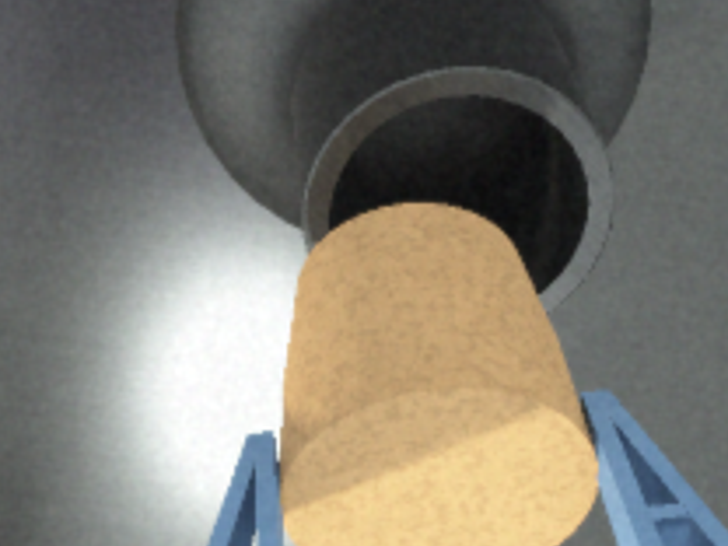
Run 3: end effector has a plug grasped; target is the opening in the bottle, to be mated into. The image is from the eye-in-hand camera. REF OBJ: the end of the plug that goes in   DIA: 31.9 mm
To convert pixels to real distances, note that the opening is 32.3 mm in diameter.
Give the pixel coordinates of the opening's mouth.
(459, 216)
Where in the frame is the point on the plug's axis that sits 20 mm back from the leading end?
(427, 416)
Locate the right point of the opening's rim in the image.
(587, 187)
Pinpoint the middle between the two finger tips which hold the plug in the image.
(429, 431)
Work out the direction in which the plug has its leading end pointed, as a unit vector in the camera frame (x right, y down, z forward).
[-0.07, -0.76, 0.65]
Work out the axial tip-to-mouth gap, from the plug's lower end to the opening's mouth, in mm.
10.7
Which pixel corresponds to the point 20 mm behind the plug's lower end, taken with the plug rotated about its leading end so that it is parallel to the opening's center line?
(427, 388)
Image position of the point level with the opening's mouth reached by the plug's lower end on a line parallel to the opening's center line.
(401, 245)
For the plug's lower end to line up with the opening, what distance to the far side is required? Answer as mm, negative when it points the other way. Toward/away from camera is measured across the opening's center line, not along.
-2.1
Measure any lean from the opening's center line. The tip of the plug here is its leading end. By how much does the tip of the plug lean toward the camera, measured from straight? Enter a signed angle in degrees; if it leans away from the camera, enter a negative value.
11.6°
